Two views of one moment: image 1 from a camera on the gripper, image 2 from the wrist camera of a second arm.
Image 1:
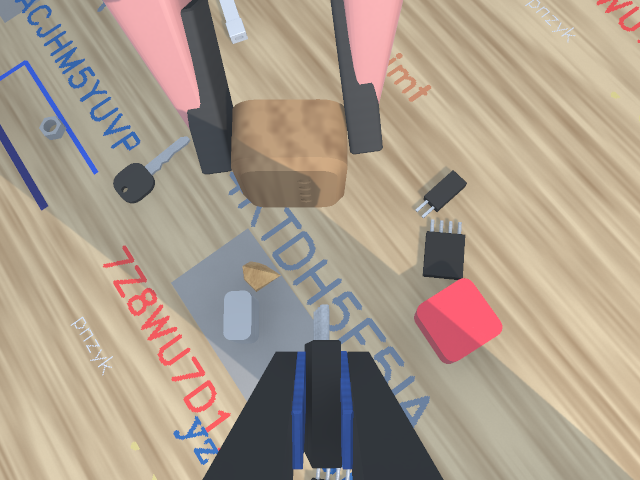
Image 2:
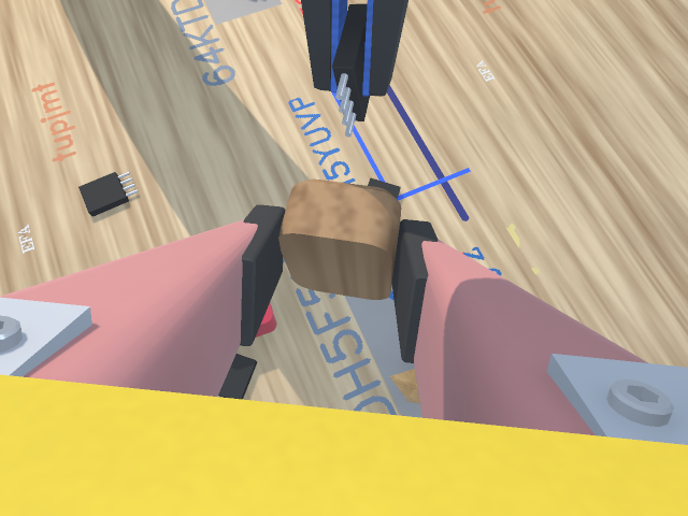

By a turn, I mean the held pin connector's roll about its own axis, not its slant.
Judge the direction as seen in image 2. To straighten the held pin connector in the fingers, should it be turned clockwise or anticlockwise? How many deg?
6° clockwise
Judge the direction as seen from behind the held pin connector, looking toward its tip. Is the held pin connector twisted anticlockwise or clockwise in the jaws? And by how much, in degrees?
6° clockwise
